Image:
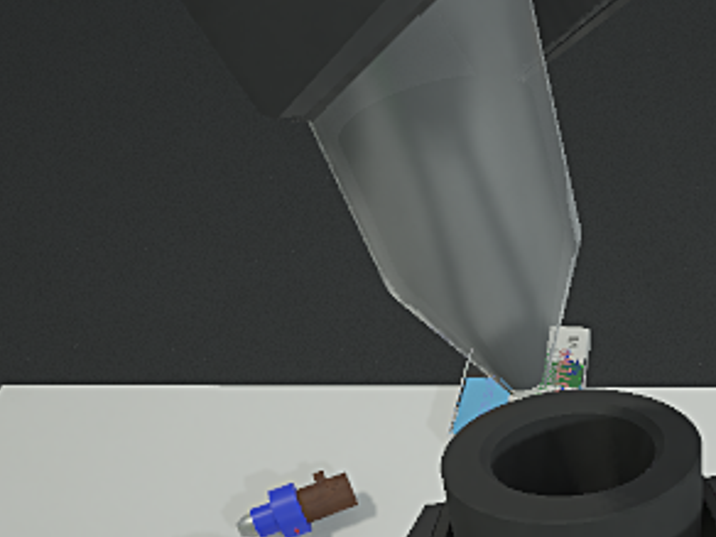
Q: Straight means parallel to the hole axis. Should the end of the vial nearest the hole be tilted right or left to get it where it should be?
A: left
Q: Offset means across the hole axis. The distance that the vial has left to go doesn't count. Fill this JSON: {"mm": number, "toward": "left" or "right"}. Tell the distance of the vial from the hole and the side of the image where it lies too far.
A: {"mm": 6, "toward": "left"}
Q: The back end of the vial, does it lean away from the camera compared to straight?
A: No
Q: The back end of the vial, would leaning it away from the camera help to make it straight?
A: Yes
